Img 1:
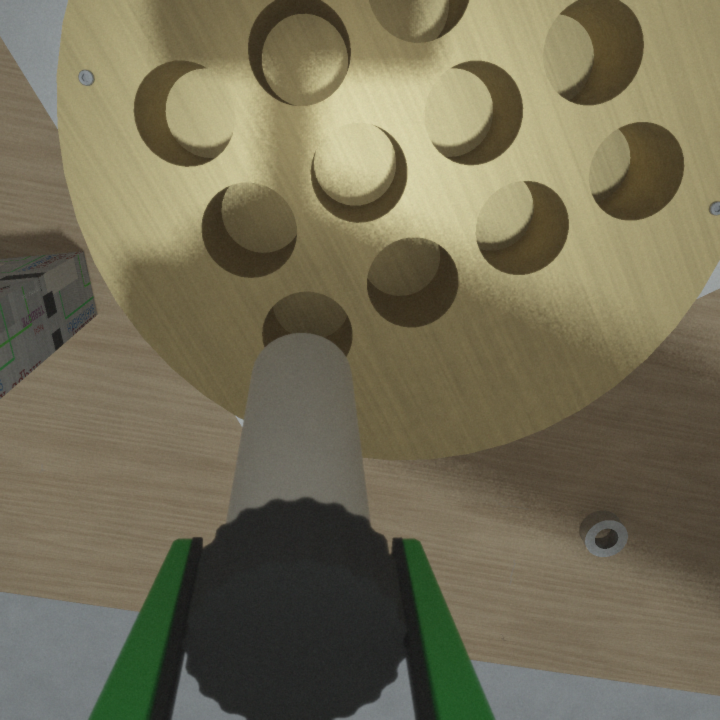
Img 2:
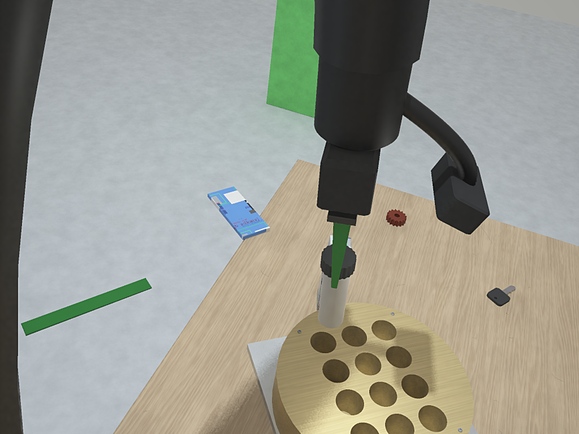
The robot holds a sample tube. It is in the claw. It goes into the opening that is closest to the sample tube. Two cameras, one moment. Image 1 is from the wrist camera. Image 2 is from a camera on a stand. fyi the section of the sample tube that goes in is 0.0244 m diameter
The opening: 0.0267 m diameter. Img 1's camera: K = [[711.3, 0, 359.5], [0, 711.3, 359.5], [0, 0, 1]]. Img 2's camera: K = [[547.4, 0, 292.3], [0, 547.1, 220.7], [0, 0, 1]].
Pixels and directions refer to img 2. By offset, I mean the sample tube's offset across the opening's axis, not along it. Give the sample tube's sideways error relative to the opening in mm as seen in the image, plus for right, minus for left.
+0.9 mm
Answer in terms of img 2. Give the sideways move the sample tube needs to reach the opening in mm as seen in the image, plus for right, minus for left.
-0.9 mm
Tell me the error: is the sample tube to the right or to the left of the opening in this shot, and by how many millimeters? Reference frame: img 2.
To the right, 0.9 millimeters
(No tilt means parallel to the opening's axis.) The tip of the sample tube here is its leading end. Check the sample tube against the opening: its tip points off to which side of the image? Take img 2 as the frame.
Right
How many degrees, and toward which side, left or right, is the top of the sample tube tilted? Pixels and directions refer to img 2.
5 degrees, left
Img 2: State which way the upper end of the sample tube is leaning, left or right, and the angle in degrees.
Left, 5 degrees
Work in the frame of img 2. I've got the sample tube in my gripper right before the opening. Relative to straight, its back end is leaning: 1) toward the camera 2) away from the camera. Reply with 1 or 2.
1
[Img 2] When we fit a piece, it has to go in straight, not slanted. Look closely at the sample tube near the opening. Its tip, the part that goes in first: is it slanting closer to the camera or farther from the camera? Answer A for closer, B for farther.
B
